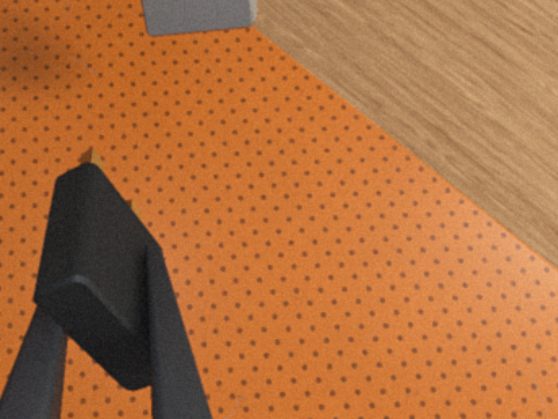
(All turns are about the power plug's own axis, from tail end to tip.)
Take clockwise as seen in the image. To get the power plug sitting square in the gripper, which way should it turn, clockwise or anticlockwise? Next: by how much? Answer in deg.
30° clockwise
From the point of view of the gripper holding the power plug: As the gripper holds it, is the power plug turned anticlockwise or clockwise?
anticlockwise
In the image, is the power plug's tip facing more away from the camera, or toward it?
away
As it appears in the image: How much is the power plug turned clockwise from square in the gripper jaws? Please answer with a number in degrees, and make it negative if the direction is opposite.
-30
